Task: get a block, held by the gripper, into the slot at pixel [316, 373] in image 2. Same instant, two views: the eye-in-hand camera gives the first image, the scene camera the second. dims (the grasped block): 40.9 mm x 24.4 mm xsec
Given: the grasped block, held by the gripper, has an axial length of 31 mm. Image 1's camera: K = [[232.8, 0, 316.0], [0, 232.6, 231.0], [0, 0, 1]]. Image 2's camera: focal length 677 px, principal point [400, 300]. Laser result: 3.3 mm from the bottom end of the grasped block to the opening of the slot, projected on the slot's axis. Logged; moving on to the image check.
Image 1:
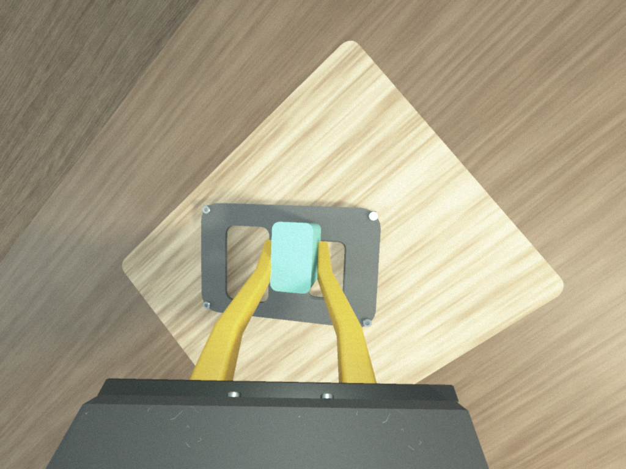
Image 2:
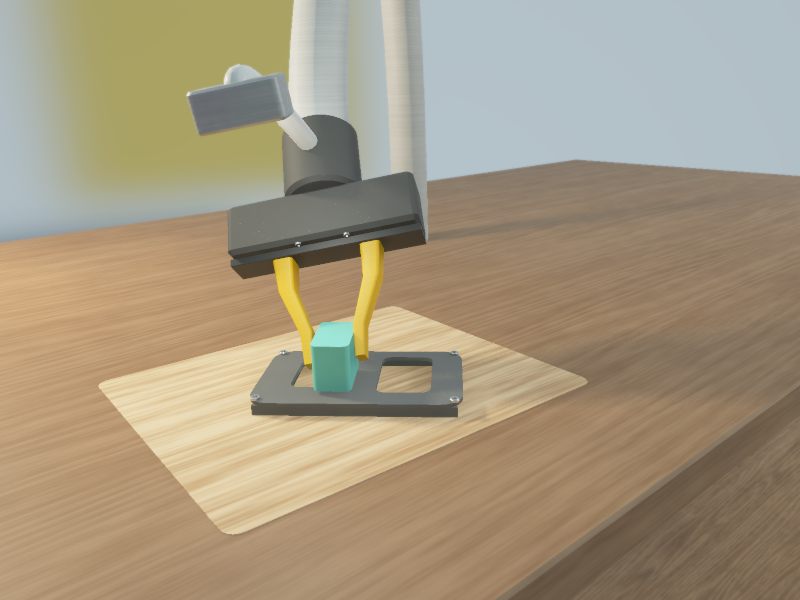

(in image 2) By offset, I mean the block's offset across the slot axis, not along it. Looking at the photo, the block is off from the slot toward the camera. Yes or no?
Yes
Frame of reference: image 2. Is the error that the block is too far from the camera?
No
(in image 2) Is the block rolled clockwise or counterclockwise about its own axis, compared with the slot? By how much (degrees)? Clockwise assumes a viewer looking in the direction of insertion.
0°
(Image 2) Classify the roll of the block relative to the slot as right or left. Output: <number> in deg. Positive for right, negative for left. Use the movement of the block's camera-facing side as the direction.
0
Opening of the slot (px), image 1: [325, 270]
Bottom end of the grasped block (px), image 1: [303, 251]
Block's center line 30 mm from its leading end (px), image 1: [291, 257]
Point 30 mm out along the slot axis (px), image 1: [319, 282]
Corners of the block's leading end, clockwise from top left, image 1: [287, 221], [321, 223], [318, 281], [285, 278]
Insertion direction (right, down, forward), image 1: [0.16, -0.08, 0.98]
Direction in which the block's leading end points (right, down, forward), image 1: [0.17, -0.04, 0.99]
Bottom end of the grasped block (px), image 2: [336, 377]
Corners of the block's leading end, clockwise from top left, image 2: [324, 363], [359, 363], [350, 391], [312, 391]
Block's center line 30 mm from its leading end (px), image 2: [334, 335]
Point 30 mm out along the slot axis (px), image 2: [313, 331]
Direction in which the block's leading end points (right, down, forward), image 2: [0.03, 0.94, 0.34]
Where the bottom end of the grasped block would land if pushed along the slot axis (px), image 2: [337, 381]
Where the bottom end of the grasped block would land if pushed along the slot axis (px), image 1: [304, 250]
